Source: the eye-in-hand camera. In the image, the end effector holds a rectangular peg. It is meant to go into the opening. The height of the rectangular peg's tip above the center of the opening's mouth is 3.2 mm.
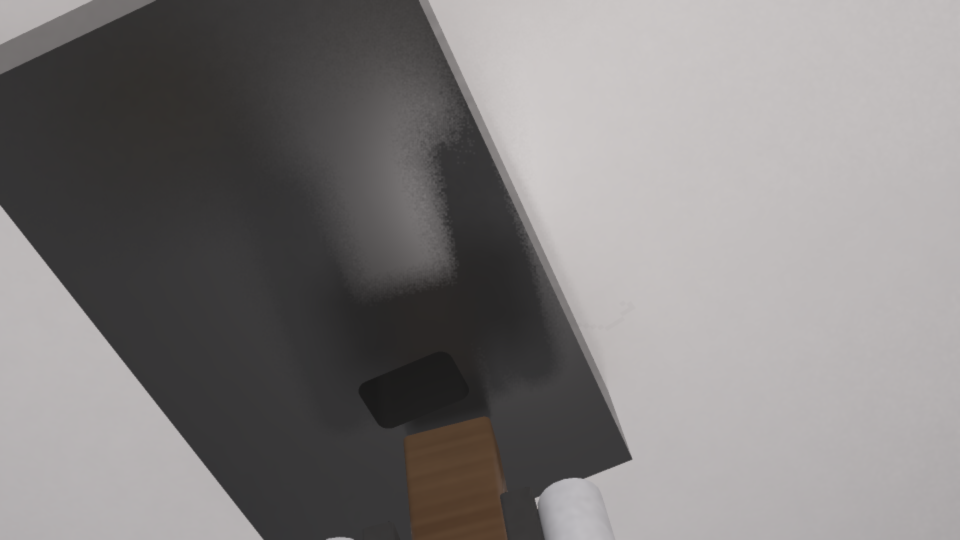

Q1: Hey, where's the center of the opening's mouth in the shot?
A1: [414, 390]
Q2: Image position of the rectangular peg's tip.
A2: [451, 445]
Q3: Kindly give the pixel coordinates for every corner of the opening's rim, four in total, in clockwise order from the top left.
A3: [353, 386], [446, 347], [473, 395], [383, 432]
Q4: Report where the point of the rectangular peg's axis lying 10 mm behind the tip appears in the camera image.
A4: [463, 529]
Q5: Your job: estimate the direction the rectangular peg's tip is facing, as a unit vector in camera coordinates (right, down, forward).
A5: [-0.12, -0.53, 0.84]
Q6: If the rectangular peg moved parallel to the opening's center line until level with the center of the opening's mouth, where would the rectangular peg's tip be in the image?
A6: [448, 423]
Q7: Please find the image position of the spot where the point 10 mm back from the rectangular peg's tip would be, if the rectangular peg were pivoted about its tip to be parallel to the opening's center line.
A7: [462, 527]
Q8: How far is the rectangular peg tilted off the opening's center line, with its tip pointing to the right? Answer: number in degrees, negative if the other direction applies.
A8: -0.2
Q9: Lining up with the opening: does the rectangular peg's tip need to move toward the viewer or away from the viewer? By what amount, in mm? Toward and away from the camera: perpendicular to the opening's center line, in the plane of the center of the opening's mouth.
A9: 4.2 mm toward
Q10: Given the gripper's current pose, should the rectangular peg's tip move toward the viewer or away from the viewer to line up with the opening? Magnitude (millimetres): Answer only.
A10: 4.2 mm toward
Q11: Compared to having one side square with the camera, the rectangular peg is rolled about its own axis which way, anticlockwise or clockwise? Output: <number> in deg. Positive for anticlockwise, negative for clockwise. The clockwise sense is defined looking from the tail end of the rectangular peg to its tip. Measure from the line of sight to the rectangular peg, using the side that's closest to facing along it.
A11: +7.5
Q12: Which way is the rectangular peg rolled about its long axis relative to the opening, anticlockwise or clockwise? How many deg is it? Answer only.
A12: 10.0° clockwise
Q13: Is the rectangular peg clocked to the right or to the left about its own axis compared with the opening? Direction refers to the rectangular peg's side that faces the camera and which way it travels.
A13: right
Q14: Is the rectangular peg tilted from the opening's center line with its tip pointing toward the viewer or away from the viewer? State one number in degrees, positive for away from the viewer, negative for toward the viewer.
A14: -1.3
